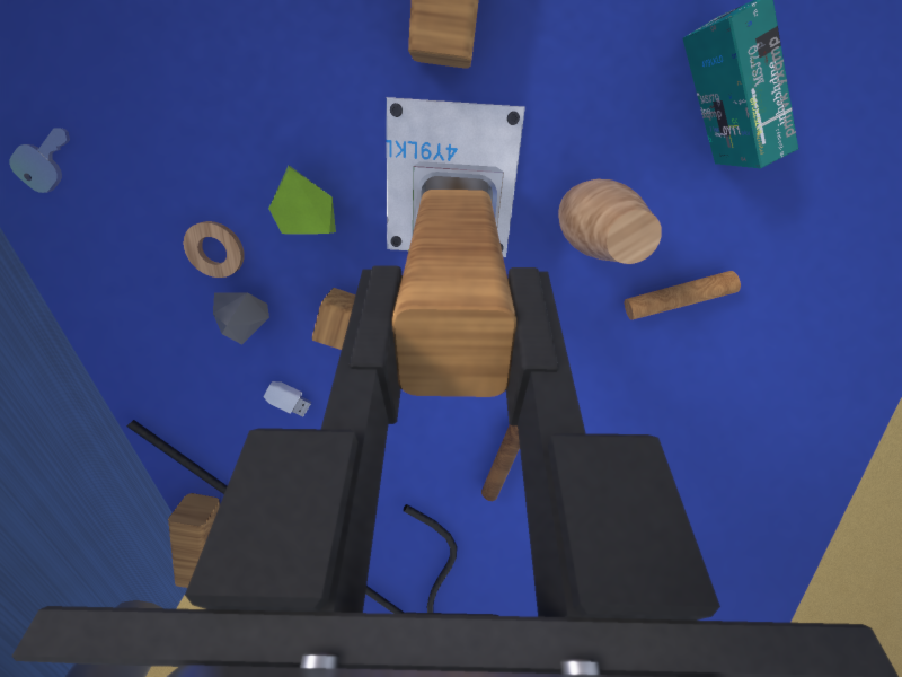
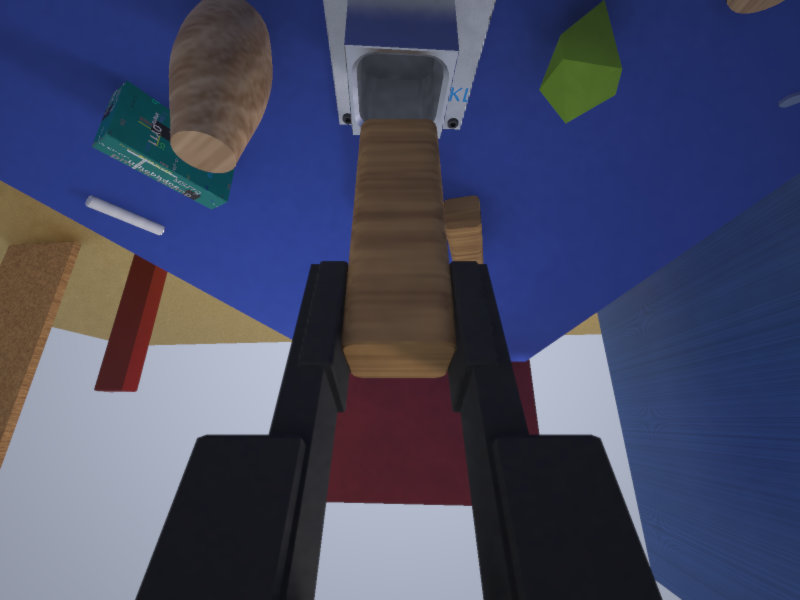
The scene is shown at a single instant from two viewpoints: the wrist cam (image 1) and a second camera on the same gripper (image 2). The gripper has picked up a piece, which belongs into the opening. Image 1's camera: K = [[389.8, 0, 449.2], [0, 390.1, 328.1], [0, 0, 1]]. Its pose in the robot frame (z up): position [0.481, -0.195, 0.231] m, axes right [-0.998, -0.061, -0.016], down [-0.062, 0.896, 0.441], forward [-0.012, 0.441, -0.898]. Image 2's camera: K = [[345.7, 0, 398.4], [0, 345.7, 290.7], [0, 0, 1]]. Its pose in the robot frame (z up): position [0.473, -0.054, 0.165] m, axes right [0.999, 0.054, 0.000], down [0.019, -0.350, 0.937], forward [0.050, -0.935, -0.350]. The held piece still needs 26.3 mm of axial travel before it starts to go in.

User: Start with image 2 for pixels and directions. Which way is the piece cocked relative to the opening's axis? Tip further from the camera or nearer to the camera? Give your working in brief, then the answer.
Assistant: If it were straight, the piece would be seen about 48° from end-on
It's seen about 38° from end-on
Its tail end leans 48 - 38 = 10° nearer to the camera, so its tip points further from the camera
Answer: further
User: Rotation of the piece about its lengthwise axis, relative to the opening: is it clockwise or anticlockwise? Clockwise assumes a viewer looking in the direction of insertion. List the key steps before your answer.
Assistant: Across its tip, its midline runs from [364, 151] to [433, 151]
Matched to the opening, that would run from [364, 150] to [433, 153]
So it's rolled about 3° anticlockwise
Answer: anticlockwise
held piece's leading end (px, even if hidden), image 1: [455, 223]
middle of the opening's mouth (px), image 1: [455, 215]
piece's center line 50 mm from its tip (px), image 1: [454, 282]
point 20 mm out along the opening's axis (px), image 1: [455, 223]
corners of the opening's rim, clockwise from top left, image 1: [421, 175], [494, 180], [487, 252], [419, 248]
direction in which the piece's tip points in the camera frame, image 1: [0.02, -0.59, 0.81]
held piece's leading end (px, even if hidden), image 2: [398, 151]
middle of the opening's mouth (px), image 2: [399, 98]
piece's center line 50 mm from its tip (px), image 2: [398, 254]
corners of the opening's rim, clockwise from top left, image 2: [355, 56], [447, 61], [433, 132], [359, 129]
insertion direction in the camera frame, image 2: [0.00, -0.94, 0.35]
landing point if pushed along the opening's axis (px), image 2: [398, 101]
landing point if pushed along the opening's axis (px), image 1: [455, 212]
